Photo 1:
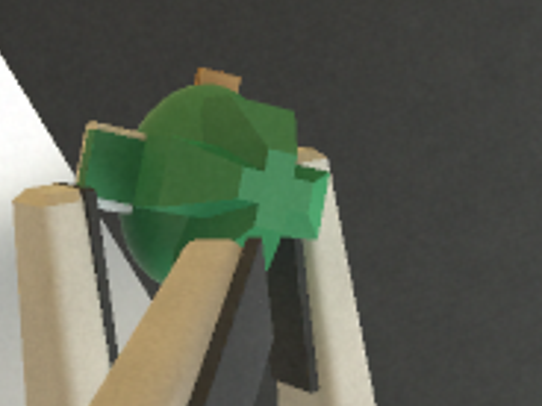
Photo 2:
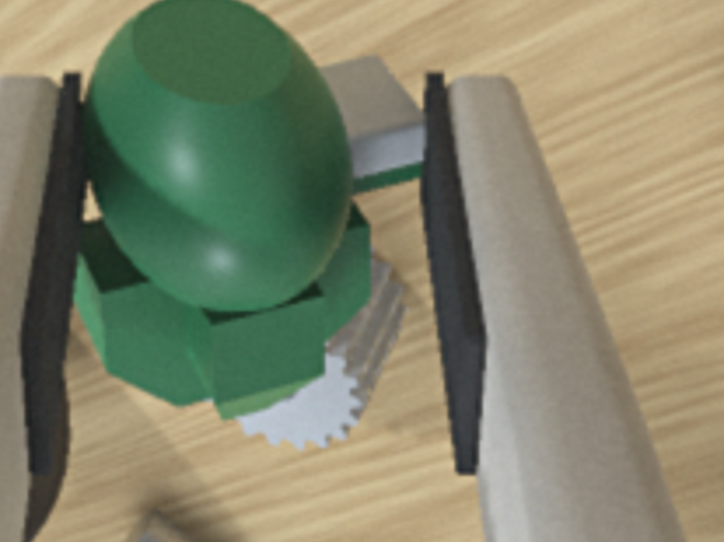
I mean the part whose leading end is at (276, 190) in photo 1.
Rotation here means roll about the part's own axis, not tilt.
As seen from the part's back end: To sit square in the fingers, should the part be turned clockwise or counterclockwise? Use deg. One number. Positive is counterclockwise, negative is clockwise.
-21
